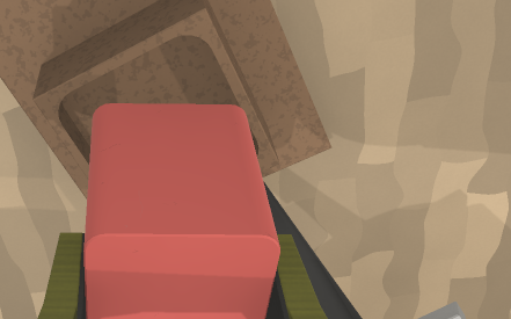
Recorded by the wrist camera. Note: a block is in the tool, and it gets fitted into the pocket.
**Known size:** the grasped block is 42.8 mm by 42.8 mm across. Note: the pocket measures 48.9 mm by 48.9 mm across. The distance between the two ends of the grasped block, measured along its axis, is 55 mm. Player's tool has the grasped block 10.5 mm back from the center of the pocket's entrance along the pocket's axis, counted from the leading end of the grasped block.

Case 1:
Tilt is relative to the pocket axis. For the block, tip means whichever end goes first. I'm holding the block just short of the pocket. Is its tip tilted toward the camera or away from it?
Toward the camera.
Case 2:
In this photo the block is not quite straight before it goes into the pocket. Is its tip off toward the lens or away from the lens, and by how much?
Toward the lens, 4°
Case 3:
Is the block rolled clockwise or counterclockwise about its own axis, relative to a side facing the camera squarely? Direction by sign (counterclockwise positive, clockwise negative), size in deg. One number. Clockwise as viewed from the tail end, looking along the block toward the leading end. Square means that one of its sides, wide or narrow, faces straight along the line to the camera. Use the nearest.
-7
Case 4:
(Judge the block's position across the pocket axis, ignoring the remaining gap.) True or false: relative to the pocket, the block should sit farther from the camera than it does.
False
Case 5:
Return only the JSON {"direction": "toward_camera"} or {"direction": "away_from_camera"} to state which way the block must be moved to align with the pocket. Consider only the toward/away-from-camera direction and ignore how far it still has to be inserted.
{"direction": "toward_camera"}
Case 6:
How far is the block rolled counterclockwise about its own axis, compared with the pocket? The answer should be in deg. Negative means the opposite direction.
-30
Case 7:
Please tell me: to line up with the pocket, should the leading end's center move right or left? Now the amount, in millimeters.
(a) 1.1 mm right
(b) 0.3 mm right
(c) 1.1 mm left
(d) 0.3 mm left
c
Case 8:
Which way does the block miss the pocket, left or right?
right
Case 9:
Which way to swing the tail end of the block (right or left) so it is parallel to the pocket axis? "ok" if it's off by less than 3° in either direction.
ok
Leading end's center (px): [166, 167]
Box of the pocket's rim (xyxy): [47, 24, 266, 222]
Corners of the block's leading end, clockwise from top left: [91, 102], [249, 103], [230, 223], [94, 222]
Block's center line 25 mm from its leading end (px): [170, 222]
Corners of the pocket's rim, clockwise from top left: [47, 103], [199, 24], [266, 161], [128, 222]
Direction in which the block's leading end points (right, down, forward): [0.00, -0.67, 0.75]
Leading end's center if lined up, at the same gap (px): [161, 151]
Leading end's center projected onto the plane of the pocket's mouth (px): [165, 149]
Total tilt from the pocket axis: 4°
